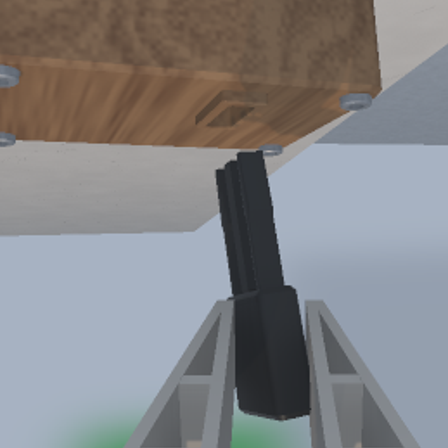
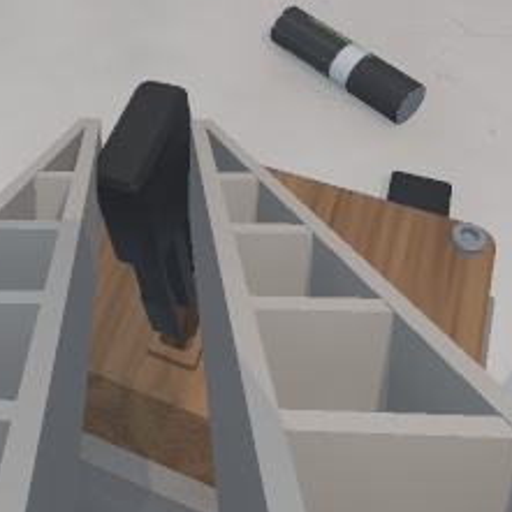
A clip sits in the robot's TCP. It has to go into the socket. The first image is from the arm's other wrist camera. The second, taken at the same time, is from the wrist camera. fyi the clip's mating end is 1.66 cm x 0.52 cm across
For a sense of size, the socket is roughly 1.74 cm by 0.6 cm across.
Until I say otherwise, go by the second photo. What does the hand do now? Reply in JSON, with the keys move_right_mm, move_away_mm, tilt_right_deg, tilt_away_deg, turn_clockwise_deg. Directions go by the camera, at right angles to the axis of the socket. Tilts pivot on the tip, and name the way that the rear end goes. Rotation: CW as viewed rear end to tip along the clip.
{"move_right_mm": 1.5, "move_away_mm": 4.2, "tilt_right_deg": 7, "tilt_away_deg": 2, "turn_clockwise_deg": -2}

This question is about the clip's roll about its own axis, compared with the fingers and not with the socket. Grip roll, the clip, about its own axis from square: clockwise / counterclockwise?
Clockwise

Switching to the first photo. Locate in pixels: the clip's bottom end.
[237, 161]

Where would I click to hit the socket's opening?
[229, 117]

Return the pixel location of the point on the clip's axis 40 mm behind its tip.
[268, 365]

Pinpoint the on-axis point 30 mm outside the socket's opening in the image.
[234, 258]

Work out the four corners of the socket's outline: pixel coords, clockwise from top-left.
[205, 126], [229, 105], [256, 107], [230, 127]

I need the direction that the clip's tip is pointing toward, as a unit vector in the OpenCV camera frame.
[-0.16, -0.94, 0.29]

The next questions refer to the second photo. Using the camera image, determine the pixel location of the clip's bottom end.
[180, 298]

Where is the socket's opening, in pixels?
[188, 309]

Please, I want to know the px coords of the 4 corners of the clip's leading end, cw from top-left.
[182, 260], [208, 269], [178, 339], [151, 329]

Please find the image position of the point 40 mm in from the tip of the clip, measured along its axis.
[147, 164]

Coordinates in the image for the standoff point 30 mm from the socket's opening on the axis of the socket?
[187, 216]

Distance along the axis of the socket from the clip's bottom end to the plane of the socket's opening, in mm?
10.6 mm

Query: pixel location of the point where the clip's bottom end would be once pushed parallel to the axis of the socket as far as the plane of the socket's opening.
[180, 328]

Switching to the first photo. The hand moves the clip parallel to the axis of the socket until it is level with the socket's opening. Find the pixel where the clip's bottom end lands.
[236, 111]

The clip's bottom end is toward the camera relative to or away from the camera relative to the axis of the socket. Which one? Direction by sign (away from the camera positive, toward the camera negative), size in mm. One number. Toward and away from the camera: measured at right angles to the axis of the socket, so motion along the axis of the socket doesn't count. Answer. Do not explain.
-4.2
